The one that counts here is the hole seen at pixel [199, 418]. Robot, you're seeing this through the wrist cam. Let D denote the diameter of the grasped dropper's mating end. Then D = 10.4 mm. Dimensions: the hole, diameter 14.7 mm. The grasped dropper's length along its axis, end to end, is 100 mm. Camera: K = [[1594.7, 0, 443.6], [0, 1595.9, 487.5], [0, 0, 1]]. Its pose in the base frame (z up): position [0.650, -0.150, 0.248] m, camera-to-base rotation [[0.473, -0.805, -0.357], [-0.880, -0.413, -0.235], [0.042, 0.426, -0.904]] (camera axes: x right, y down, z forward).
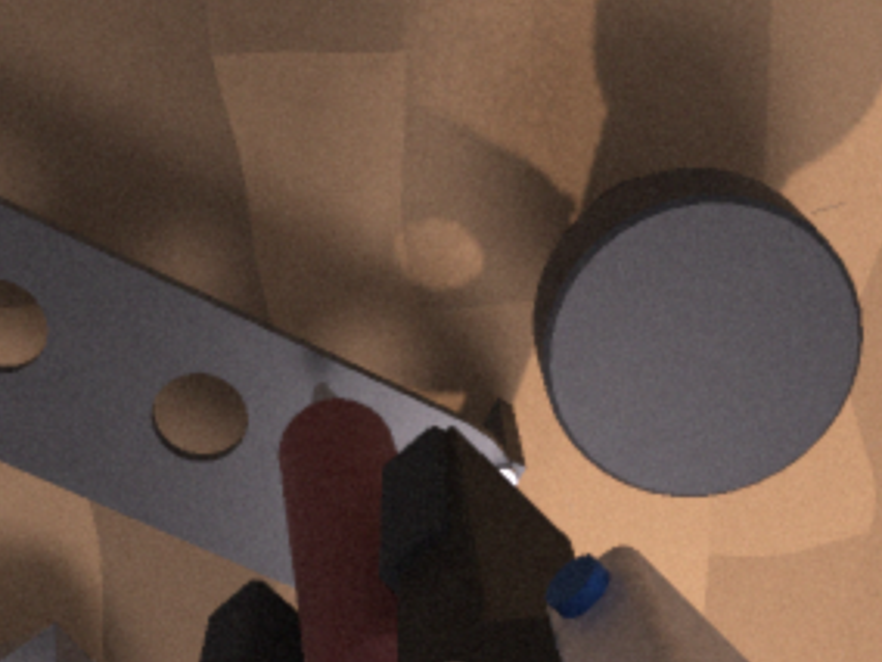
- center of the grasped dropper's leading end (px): [321, 389]
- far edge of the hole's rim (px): [193, 461]
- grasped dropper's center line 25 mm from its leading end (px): [334, 441]
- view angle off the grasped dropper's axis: 17°
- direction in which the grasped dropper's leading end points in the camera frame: [-0.14, -0.34, 0.93]
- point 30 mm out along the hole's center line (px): [178, 504]
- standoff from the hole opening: 3 mm
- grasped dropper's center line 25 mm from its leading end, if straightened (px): [316, 457]
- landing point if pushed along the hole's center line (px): [322, 381]
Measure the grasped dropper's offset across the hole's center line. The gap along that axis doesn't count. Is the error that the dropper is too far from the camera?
No
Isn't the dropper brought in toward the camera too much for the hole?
Yes
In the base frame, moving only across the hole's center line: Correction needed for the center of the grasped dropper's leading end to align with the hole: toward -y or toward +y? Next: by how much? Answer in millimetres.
14 mm +y
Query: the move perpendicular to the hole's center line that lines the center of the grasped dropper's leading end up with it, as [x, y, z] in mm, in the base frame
[-13.9, 13.8, 0.0]
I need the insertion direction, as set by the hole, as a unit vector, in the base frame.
[0.00, 0.00, -1.00]
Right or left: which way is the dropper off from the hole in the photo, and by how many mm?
Right, 17 mm
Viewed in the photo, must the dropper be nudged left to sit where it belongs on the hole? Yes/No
Yes
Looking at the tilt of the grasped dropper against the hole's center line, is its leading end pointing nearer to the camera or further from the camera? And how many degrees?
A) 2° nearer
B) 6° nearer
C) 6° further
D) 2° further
C
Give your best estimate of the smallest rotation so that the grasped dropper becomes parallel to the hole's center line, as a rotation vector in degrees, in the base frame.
[-2, -7, 0]
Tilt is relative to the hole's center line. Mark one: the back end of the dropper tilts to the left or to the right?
right
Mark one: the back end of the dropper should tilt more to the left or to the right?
left
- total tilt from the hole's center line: 8°
